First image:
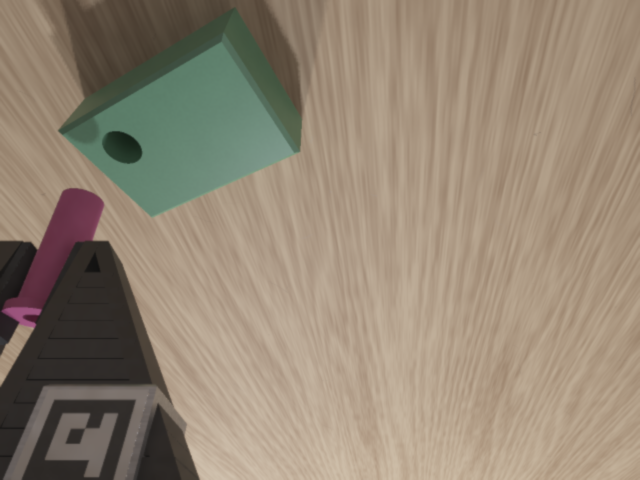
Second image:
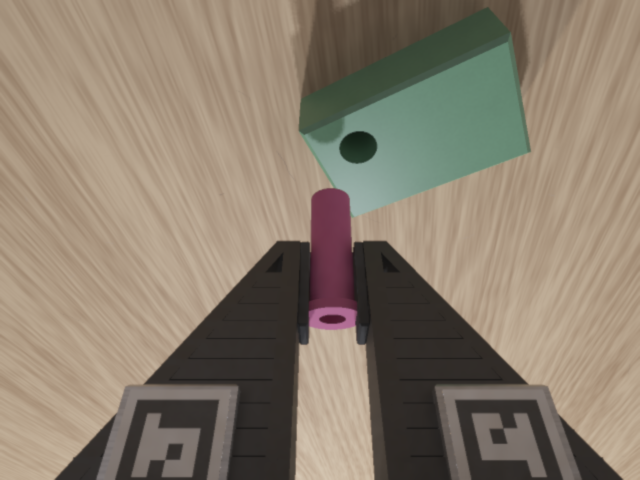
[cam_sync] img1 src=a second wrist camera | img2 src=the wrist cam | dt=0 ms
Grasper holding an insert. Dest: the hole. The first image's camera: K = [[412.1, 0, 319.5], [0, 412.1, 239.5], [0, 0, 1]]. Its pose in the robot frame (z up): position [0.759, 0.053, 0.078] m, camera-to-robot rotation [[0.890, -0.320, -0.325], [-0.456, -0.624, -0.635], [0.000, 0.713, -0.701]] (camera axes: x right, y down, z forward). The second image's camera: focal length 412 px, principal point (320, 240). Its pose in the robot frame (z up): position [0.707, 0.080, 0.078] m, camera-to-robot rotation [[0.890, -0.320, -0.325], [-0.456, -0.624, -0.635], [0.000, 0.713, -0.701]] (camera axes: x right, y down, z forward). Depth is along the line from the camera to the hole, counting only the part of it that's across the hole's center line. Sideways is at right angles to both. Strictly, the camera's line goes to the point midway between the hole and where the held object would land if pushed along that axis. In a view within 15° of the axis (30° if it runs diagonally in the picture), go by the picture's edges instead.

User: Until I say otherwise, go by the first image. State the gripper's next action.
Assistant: Swing the insert's rear end 8.4° left and 9.7° to the near side, pivoting on its tip. Move the insert 1.3 mm right and 9.2 mm to the near side. Then guide it straight in.
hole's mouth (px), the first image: (122, 147)
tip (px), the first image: (83, 200)
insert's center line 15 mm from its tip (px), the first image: (62, 255)
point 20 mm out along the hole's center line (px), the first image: (91, 199)
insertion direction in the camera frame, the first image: [0.00, -0.71, 0.70]
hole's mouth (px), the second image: (358, 147)
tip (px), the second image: (330, 200)
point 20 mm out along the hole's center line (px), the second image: (364, 199)
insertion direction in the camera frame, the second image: [0.00, -0.71, 0.70]
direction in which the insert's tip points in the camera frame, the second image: [0.00, -0.85, 0.53]
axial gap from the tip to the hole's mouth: 12.9 mm
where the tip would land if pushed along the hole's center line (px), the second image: (329, 168)
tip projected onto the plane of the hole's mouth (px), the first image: (103, 168)
